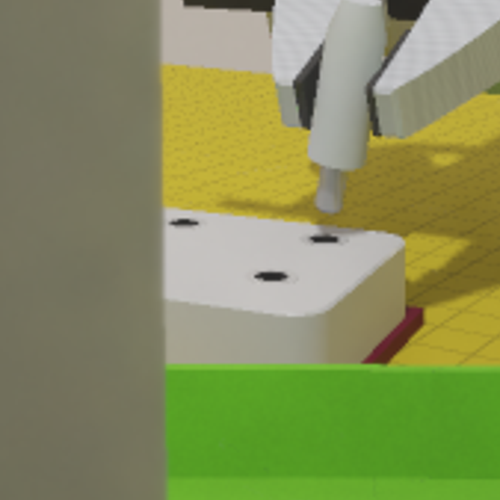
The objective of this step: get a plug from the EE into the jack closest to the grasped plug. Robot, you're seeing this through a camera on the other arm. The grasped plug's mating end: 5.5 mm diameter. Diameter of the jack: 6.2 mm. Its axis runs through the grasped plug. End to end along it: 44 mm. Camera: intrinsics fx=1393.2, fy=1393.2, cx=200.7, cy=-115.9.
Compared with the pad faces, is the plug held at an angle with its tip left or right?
left
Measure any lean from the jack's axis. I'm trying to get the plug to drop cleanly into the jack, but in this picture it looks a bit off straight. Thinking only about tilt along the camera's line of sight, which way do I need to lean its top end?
Away from the camera
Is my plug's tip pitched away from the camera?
Yes.
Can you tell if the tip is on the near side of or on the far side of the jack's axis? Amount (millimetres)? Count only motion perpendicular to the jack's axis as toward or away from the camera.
Can't tell exactly from this view: probably between 1.0 mm to the near side and 9.0 mm to the far side. I'd look again from closer, or from another side.
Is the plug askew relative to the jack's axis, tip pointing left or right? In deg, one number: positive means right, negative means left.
-8.5
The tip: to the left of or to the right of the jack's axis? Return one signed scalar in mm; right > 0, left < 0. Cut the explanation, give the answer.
0.7
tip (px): [327, 209]
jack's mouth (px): [324, 239]
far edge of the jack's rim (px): [324, 235]
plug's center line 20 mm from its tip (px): [343, 115]
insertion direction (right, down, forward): [0.00, 1.00, 0.01]
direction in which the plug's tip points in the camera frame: [-0.14, 0.97, 0.18]
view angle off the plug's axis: 67.4°
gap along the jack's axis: 5.4 mm
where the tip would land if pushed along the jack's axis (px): [327, 236]
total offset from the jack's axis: 2.4 mm
